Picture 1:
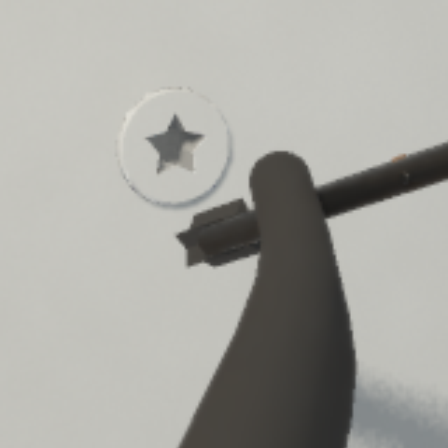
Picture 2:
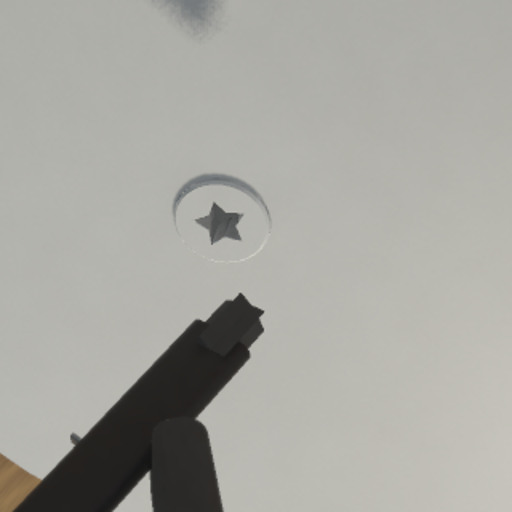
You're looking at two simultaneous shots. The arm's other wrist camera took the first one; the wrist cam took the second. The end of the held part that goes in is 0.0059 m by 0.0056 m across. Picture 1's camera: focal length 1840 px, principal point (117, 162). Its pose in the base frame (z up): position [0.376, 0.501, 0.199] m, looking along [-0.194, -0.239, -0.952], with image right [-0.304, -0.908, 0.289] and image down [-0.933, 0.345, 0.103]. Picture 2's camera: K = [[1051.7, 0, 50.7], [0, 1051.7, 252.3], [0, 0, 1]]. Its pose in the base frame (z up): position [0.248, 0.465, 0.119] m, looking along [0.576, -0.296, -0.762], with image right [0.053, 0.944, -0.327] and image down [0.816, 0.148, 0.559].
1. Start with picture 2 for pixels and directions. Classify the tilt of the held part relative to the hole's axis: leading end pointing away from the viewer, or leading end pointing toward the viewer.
Toward
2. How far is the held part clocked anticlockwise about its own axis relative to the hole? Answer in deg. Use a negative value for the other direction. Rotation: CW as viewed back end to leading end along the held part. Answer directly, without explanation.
-3
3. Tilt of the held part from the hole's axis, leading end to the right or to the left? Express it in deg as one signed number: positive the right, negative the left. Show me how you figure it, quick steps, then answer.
Leading end at (247, 311)
30 mm back along its center line: (85, 486)
If it were straight, that would be at (191, 494)
The difference has a component of 103.4 px to the left
At about 9.82 px/mm, that's 103.4 / 9.82 = 10.5 mm
Its back end leans asin(10.5 / 30) = 20° that way, so its leading end points to the right
=> 20
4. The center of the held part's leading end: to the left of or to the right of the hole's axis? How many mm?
7.0 mm right
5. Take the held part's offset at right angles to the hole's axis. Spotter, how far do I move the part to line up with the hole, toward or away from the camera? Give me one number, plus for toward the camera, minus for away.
-6.9 mm
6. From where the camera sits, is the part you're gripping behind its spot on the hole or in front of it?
In front
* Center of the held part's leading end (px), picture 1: (197, 244)
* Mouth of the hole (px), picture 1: (176, 147)
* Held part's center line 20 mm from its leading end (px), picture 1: (321, 202)
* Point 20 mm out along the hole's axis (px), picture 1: (235, 164)
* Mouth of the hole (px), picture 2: (220, 224)
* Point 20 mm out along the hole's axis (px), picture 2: (188, 307)
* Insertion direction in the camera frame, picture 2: [0.33, -0.56, 0.76]
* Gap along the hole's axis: 25.3 mm
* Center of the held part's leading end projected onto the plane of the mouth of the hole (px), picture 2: (281, 201)
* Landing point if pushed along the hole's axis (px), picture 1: (125, 212)
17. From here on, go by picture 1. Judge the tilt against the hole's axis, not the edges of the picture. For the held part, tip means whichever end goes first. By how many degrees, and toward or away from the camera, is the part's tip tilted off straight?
12 degrees, toward the camera.
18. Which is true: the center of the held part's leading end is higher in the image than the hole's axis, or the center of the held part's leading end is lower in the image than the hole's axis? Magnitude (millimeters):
9.3 mm lower
